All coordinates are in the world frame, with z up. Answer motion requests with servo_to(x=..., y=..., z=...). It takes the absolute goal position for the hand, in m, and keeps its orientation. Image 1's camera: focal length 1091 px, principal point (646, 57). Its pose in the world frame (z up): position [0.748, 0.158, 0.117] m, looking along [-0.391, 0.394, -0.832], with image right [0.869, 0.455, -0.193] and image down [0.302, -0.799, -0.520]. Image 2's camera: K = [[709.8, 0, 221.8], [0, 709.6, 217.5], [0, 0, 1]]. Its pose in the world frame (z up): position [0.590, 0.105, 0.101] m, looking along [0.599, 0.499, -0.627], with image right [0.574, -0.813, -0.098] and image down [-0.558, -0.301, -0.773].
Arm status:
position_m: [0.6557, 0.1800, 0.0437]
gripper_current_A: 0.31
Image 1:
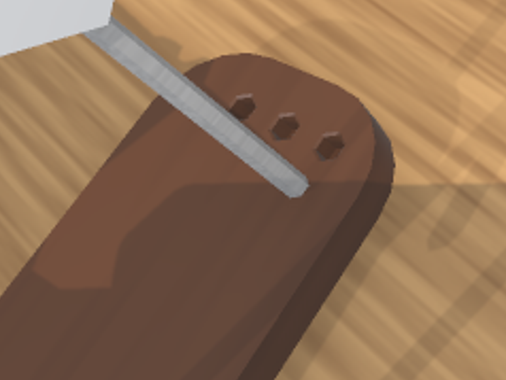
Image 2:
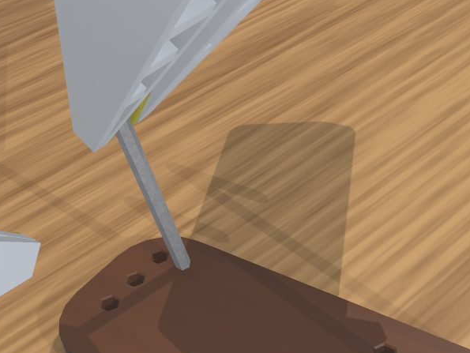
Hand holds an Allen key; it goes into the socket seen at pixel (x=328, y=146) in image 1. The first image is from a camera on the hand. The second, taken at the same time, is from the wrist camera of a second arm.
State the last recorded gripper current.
0.31 A

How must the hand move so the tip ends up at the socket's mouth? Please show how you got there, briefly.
Now at [0.6557, 0.1800, 0.0437]
Move by [-0.0002, 0.0062, -0.0004]
x: 0.6557 - 0.0002 = 0.6555
y: 0.1800 + 0.0062 = 0.1862
z: 0.0437 - 0.0004 = 0.0433
So: servo_to(x=0.6555, y=0.1862, z=0.0433)
